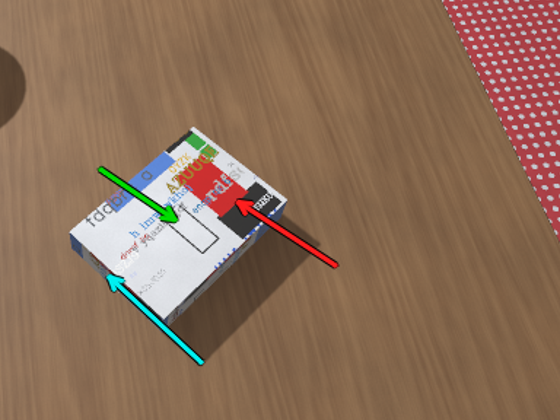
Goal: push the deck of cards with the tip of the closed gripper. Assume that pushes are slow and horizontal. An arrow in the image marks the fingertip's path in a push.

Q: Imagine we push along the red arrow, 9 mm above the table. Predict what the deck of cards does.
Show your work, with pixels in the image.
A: The push goes from (335, 265) to (238, 202).
In the image, it goes mostly left.
The center of mass is at (178, 224).
The push's line passes above the center of mass.
Pushing left, above the center of mass, turns it counterclockwise.
Answer: It slides, and turns counterclockwise by about 25° (seen from above).
